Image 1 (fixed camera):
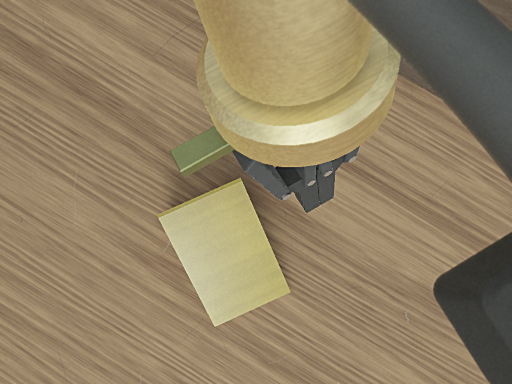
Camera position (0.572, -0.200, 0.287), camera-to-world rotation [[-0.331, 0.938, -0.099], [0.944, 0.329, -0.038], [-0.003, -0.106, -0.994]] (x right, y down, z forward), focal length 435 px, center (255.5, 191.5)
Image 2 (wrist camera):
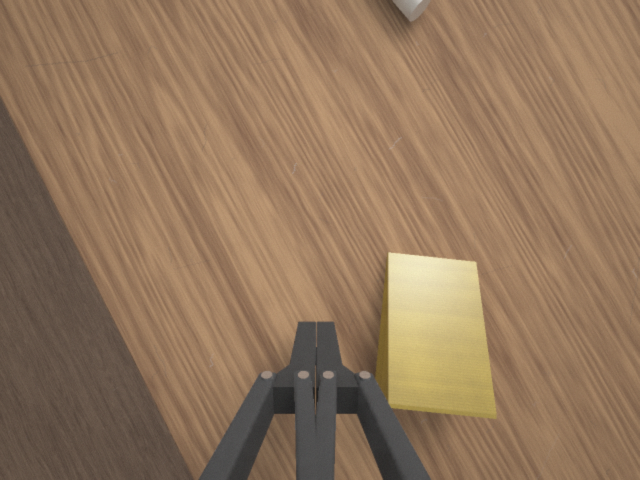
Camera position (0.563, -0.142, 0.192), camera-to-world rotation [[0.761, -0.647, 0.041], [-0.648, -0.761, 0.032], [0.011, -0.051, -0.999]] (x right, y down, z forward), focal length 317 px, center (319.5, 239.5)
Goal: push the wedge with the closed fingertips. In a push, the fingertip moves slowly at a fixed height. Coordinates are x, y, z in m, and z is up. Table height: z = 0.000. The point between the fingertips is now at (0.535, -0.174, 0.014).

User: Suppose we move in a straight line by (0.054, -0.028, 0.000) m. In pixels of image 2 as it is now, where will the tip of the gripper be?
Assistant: (422, 306)

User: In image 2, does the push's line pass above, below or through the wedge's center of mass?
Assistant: Above it

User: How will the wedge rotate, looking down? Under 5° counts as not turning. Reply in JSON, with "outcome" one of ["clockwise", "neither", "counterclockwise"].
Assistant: {"outcome": "clockwise"}
